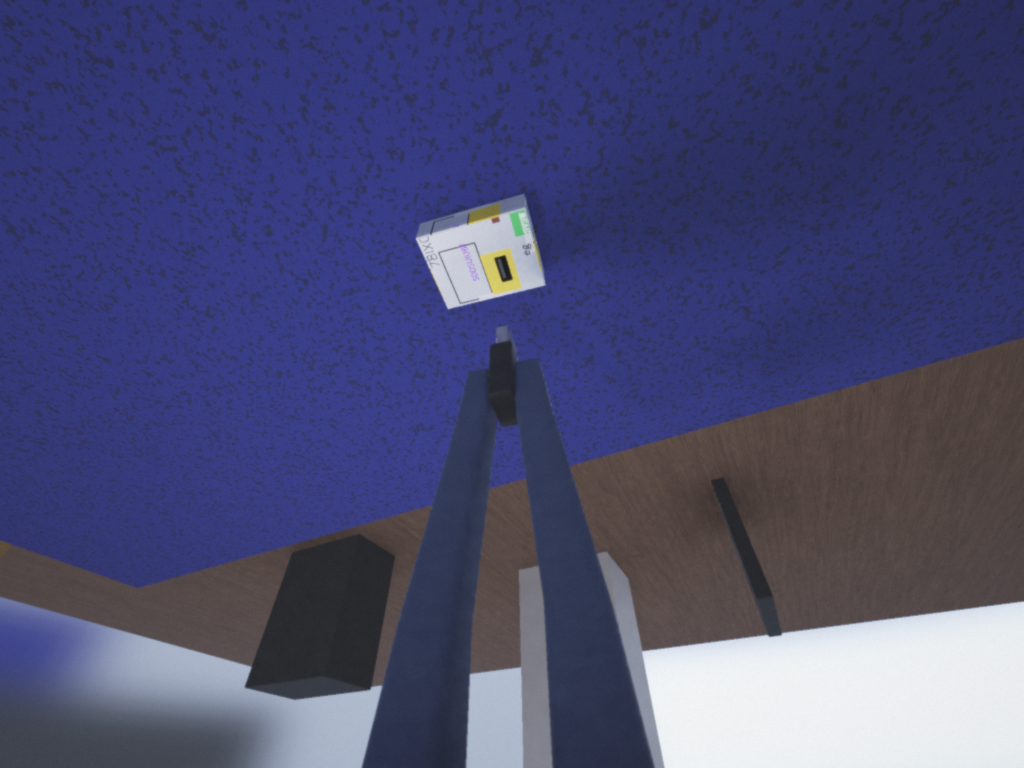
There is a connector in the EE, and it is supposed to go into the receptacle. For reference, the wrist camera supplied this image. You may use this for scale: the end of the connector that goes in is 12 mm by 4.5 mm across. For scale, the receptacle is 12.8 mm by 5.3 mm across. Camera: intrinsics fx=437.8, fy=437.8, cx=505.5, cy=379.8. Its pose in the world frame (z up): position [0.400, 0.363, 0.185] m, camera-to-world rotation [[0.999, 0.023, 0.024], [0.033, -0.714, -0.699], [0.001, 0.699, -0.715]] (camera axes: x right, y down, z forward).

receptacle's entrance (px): [503, 269]
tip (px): [506, 338]
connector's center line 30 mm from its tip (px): [506, 395]
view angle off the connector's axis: 37.0°
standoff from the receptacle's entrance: 4.38 cm
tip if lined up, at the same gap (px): [503, 331]
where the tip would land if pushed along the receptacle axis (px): [506, 276]

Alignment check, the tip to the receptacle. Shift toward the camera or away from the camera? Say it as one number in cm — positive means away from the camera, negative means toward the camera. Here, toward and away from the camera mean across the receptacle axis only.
-0.36

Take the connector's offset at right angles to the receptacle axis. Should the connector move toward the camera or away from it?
toward

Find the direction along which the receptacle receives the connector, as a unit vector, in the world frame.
[0.00, 0.00, -1.00]

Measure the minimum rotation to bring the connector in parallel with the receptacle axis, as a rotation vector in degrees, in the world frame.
[2, 1, 0]

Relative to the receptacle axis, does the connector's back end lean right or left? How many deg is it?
left, 0.5°

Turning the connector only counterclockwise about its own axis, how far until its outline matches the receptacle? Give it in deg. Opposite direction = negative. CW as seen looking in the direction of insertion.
0.0

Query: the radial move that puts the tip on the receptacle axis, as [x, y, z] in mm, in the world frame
[-1.4, 3.6, 0.0]

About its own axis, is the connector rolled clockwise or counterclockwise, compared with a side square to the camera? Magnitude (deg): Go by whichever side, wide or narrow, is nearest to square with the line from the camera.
counterclockwise, 16.4°

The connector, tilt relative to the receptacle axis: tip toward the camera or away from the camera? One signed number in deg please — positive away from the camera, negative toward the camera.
2.0

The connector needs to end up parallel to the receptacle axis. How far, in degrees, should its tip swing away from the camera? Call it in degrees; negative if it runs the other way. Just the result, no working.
-2.0

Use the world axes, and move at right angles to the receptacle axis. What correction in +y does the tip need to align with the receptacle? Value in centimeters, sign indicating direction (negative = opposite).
0.36

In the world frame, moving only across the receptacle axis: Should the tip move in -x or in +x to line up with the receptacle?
-x
